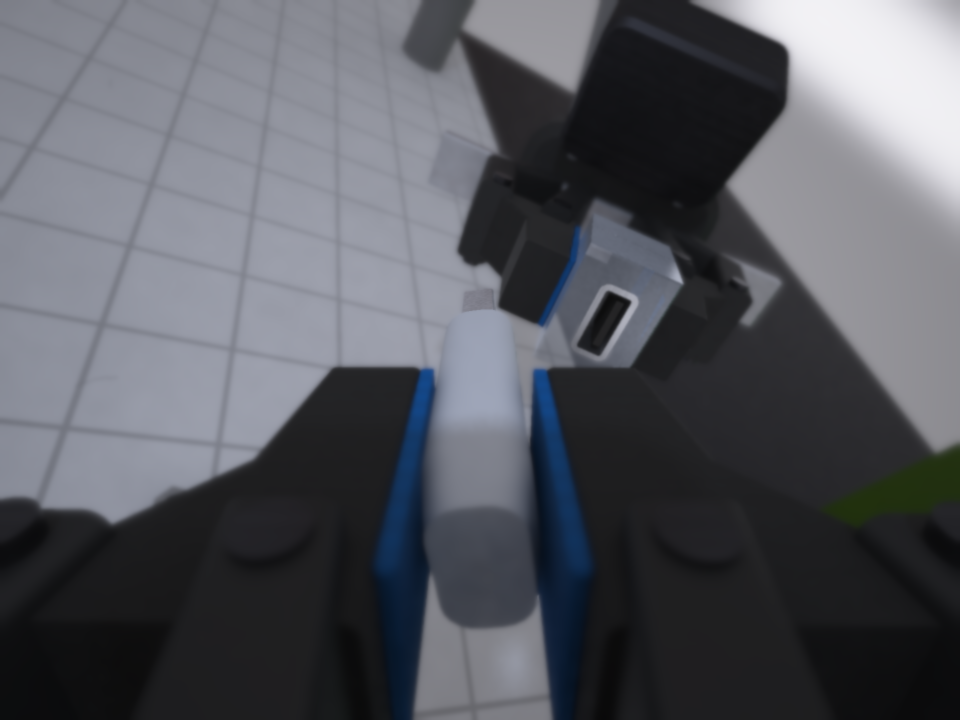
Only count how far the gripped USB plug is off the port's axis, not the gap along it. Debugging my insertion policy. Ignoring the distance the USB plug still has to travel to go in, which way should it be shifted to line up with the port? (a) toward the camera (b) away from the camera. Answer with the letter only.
b
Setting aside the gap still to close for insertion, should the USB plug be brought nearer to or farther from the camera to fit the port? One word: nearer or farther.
farther
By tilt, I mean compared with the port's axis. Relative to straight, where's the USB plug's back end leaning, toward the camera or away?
It's leaning toward the camera.
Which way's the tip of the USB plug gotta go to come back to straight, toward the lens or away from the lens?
Toward
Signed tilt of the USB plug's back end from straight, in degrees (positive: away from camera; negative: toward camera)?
-4°
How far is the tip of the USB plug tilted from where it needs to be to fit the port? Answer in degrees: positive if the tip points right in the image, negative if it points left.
-11°
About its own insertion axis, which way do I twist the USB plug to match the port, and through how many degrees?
Clockwise, through 29 degrees.
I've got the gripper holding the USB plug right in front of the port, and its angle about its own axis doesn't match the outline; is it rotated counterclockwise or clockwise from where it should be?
It's rotated 29° counterclockwise from where it should be.
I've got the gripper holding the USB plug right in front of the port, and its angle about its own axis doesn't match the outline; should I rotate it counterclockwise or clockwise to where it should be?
Rotate it 29° clockwise.
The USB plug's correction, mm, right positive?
19 mm
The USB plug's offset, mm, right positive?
-19 mm
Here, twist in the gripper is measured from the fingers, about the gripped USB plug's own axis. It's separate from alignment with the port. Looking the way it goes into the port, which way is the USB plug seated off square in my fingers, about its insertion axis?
Counterclockwise
